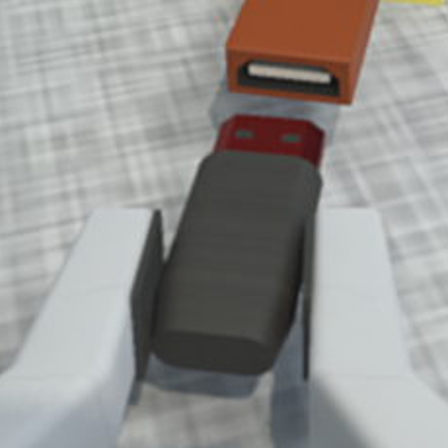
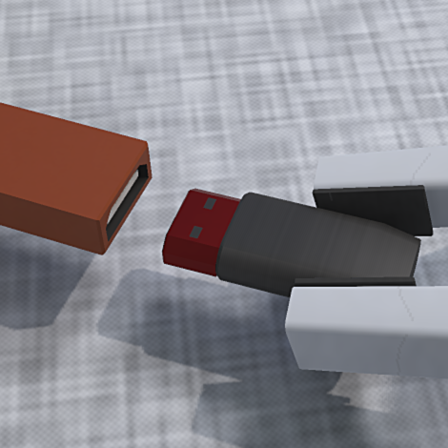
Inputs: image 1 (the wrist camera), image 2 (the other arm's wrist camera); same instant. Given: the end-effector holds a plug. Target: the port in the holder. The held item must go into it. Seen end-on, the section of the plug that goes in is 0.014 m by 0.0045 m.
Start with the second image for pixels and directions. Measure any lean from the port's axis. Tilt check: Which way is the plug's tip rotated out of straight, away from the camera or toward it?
The tip is rotated 2° toward the camera.
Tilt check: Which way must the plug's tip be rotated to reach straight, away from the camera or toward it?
The tip must be rotated 2° away from the camera.
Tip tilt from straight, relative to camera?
2° toward the camera.
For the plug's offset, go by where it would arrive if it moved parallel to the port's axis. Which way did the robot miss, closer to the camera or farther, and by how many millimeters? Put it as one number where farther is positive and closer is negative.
+1.5 mm
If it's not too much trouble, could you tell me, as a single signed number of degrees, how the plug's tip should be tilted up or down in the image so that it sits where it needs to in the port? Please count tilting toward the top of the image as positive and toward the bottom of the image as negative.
+2°
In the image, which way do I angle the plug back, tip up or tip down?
Tip up
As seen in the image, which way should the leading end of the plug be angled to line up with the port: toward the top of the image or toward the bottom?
top
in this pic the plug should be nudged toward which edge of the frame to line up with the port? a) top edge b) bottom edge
a
